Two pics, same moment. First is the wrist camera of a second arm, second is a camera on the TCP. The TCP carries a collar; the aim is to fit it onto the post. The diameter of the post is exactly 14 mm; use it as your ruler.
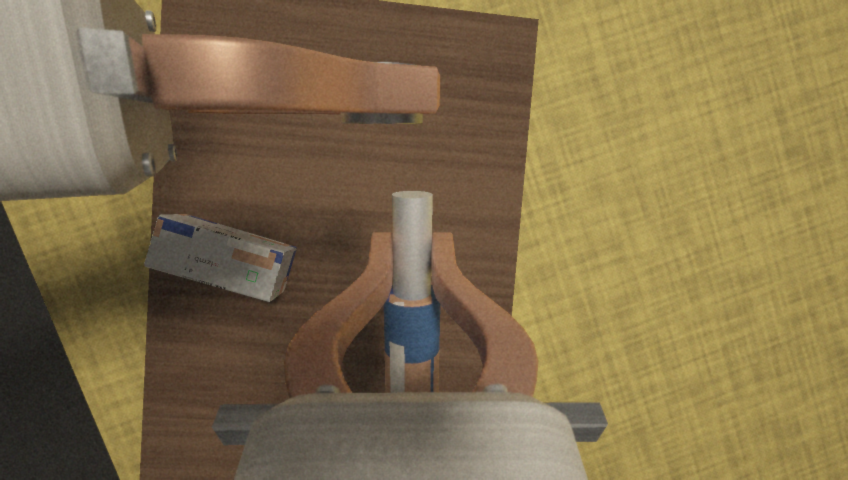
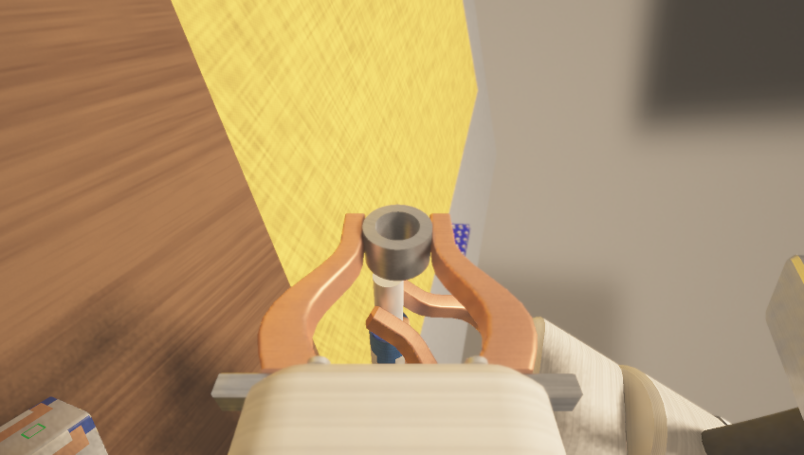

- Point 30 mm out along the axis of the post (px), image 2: [387, 224]
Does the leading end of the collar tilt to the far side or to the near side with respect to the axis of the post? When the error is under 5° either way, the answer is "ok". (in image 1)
ok
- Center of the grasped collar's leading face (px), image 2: [397, 256]
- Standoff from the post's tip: 24 mm
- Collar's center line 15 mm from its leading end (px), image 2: [397, 227]
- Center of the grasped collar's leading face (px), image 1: [382, 123]
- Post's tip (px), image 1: [412, 194]
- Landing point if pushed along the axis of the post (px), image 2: [397, 296]
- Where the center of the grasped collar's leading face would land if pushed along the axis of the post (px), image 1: [383, 199]
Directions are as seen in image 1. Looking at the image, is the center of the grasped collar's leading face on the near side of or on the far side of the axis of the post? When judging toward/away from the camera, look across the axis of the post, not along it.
Near side
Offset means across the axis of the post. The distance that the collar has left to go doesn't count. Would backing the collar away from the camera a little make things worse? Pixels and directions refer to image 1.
No
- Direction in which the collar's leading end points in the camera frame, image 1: [-0.01, 0.96, 0.27]
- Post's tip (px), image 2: [388, 275]
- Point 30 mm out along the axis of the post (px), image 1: [412, 102]
